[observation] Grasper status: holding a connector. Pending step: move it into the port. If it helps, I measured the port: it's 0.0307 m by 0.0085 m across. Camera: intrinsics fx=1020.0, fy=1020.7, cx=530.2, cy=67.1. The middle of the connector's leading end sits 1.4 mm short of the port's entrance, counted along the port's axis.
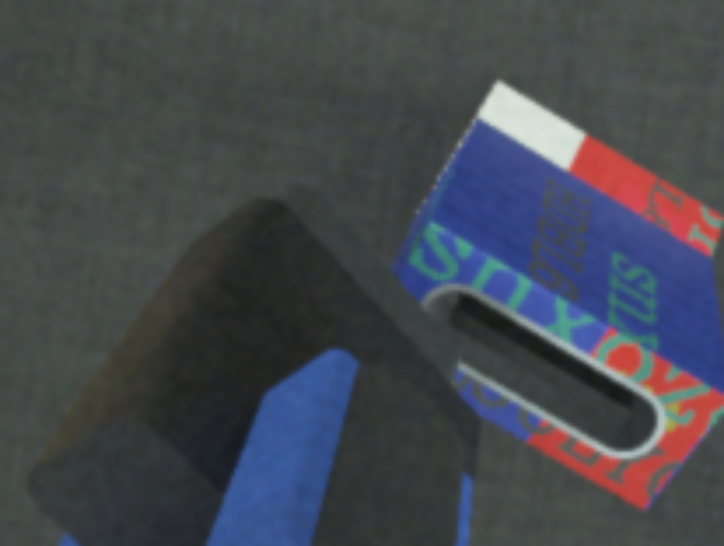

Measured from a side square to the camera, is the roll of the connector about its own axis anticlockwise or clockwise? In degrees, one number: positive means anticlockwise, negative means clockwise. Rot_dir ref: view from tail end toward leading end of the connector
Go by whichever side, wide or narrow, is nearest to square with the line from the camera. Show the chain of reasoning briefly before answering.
Across its leading end, its midline runs from (276, 189) to (446, 374)
Square to the camera, that would run from (241, 236) to (484, 332)
So it's rolled about 30° clockwise
Final answer: -30

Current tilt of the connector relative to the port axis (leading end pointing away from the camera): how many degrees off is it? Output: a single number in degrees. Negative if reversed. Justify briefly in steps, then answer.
If it were straight, the connector would be seen about 32° from end-on
It's seen about 36° from end-on
Its tail end leans 36 - 32 = 4° further from the camera, so its leading end points nearer to the camera
Final answer: -4

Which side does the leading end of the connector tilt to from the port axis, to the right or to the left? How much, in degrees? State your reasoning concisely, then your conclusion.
Leading end at (364, 284)
10 mm back along its center line: (342, 337)
If it were straight, that would be at (339, 330)
The difference has a component of 4.5 px to the right
At about 9.5 px/mm, that's 4.5 / 9.5 = 0.5 mm
Its tail end leans asin(0.5 / 10) = 3° that way, so its leading end points to the left
Final answer: left, 3°

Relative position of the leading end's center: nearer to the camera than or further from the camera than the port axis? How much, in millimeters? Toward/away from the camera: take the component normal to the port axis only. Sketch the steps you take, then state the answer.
Leading end at (364, 284), port at (540, 372)
Gap along the axis ≈ 1.4 mm
Pushed straight in, it lands at (367, 278)
Its miss has a component of 33.0 px nearer to the camera
Scale that way ≈ 7.56 px/mm
Offset = 33.0 / 7.56 = 4.4 mm
Final answer: nearer, 4.4 mm

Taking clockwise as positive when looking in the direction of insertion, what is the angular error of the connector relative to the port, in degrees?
22°

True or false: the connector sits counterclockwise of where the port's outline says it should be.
False.
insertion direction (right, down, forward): [0.10, -0.28, 0.96]
